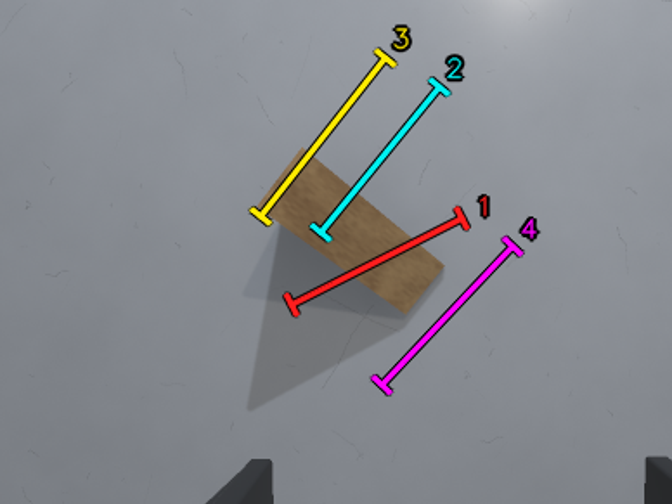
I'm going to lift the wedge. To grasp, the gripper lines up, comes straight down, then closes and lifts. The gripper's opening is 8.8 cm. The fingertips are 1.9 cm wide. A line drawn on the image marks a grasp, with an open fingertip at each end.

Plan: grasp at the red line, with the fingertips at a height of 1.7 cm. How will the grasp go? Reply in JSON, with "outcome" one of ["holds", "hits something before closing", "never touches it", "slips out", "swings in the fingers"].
{"outcome": "slips out"}
